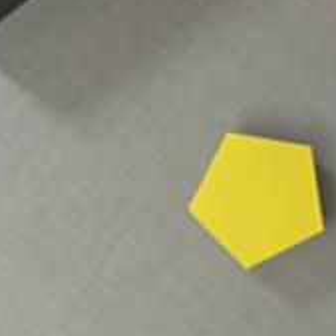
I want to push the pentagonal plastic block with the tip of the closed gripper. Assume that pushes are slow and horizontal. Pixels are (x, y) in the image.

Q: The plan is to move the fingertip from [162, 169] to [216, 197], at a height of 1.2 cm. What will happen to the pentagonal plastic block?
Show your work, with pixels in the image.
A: In the image, it goes mostly right.
The center of mass is at [258, 199].
The push's line passes below the center of mass.
Pushing right, below the center of mass, turns it counterclockwise.
Answer: It slides, and turns counterclockwise by about 15° (seen from above).
